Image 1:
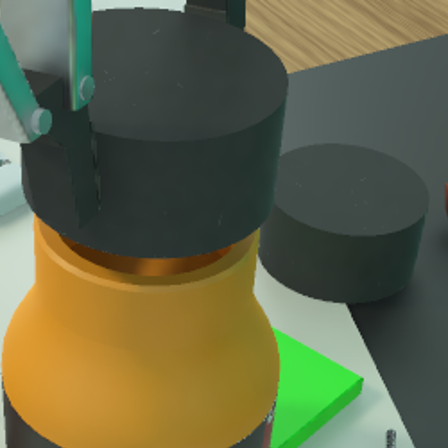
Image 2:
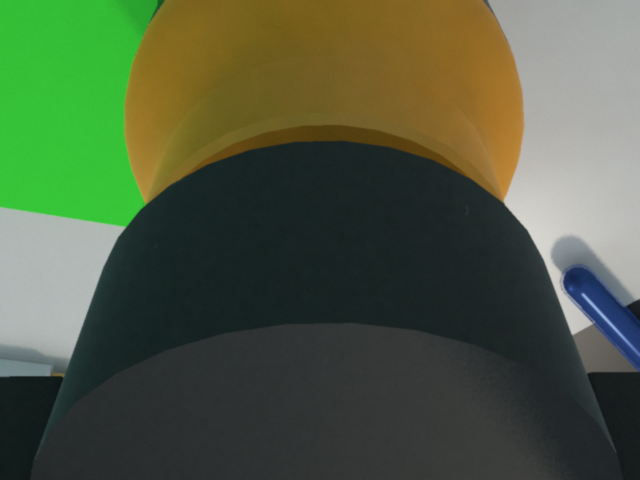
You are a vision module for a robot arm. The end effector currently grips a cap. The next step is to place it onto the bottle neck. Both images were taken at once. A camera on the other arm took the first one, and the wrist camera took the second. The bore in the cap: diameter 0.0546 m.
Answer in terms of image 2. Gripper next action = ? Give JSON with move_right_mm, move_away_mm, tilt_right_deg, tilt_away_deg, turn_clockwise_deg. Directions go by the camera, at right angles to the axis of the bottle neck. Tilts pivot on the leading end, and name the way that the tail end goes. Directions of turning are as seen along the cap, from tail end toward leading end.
{"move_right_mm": 0.2, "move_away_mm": 0.0, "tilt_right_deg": 0, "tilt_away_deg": 0, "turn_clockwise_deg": 0}
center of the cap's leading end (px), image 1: (149, 184)
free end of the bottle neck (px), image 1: (147, 219)
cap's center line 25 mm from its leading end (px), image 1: (153, 85)
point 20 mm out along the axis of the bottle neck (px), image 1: (150, 145)
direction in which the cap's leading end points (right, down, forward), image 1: [-0.09, 0.70, 0.71]
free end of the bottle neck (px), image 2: (325, 288)
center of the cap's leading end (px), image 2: (324, 336)
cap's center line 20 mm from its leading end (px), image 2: (325, 463)
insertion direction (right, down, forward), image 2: [0.00, -0.60, 0.80]
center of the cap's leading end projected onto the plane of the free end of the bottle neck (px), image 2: (324, 288)
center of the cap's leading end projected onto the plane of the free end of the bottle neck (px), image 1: (148, 219)
